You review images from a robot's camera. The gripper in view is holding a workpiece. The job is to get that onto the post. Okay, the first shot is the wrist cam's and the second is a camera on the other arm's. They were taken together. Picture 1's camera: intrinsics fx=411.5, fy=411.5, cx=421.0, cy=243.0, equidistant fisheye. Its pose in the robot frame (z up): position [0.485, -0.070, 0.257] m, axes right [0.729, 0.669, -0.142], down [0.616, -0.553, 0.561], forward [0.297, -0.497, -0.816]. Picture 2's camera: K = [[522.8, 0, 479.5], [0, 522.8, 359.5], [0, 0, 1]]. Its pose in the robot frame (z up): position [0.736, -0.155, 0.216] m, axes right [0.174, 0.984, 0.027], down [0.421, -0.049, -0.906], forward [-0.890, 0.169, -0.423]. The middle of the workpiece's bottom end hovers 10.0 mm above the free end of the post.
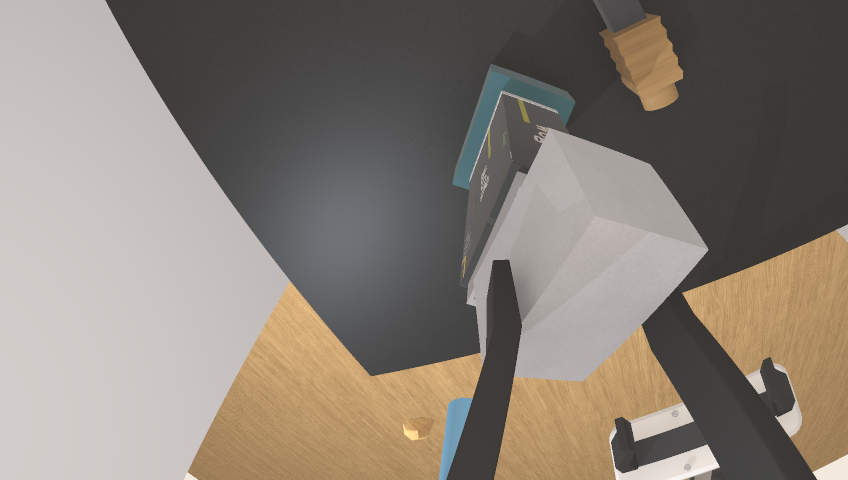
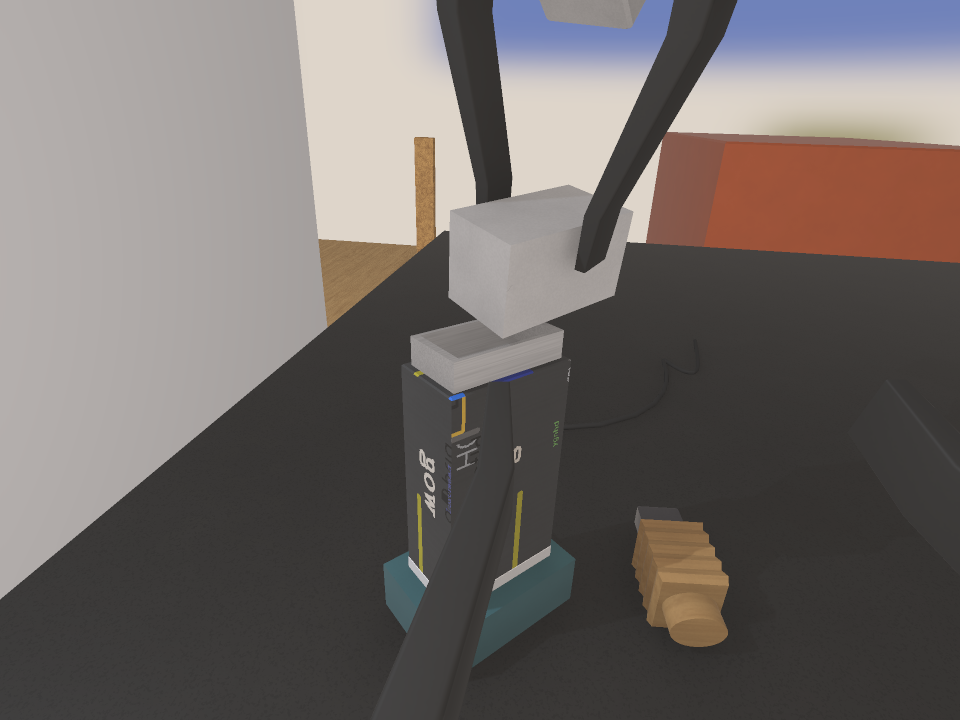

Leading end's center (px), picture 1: (557, 225)
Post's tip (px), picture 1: (528, 262)
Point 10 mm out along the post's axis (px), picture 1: (530, 281)
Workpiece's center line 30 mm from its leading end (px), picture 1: (584, 304)
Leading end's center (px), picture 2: (532, 297)
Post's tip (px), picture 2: (489, 333)
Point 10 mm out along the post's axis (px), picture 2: (490, 307)
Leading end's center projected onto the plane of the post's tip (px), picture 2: (531, 320)
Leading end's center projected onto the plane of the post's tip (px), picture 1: (553, 209)
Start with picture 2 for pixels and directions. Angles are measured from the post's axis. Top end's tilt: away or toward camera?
toward
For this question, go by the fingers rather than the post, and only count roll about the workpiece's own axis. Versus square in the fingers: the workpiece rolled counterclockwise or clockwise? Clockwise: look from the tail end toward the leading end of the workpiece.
Clockwise
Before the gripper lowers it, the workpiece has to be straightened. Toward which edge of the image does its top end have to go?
Left
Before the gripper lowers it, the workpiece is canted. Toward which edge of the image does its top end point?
Right
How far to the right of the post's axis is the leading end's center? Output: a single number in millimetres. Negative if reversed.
+16.1
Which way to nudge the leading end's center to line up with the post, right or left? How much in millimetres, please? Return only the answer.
Left, 16.1 mm
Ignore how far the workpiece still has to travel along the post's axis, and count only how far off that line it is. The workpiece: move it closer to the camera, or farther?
Closer
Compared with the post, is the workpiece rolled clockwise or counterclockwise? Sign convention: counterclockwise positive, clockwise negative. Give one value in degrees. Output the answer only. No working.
-1
